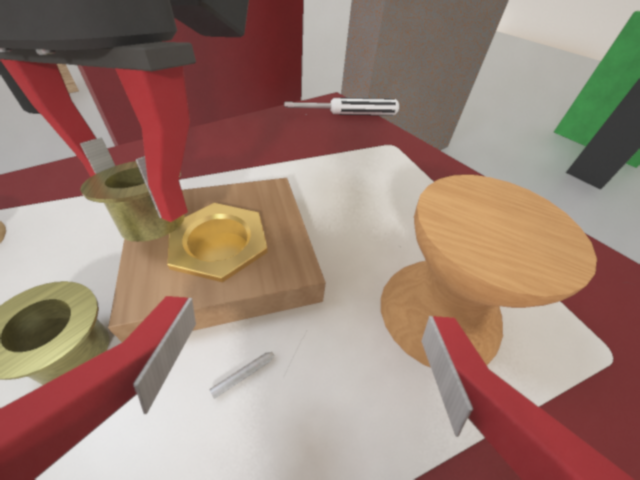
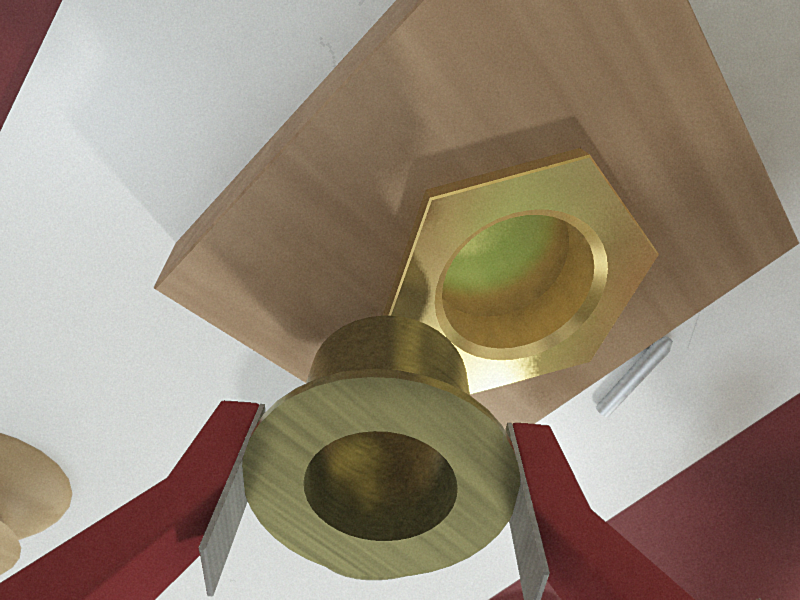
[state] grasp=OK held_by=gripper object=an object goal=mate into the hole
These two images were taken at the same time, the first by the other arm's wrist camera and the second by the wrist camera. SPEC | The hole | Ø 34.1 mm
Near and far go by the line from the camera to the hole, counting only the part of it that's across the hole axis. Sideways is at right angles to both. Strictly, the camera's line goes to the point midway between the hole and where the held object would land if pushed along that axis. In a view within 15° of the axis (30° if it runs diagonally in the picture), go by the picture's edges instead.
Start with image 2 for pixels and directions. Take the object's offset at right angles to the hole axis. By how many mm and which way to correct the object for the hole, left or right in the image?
33 mm right

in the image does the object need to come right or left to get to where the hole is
right

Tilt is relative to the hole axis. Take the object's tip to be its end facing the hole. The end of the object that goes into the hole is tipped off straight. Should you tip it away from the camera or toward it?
toward

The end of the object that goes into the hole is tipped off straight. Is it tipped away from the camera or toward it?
away

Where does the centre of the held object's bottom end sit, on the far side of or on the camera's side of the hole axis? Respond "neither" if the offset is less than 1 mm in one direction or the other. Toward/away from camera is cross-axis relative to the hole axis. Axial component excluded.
Far side

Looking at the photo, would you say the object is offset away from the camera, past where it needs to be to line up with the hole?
Yes

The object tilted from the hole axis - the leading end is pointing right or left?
Right

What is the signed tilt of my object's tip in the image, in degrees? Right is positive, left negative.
7°
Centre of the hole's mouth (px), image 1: x=217, y=235
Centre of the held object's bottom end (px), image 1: x=153, y=223
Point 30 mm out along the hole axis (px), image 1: x=206, y=195
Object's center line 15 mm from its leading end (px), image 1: x=142, y=200
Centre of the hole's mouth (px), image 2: x=521, y=292
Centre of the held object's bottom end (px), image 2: x=388, y=383
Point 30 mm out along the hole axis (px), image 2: x=583, y=389
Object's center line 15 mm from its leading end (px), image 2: x=384, y=433
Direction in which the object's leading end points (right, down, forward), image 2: [0.03, -0.47, 0.88]
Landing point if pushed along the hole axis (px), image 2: x=384, y=359
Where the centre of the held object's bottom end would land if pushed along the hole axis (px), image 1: x=157, y=233
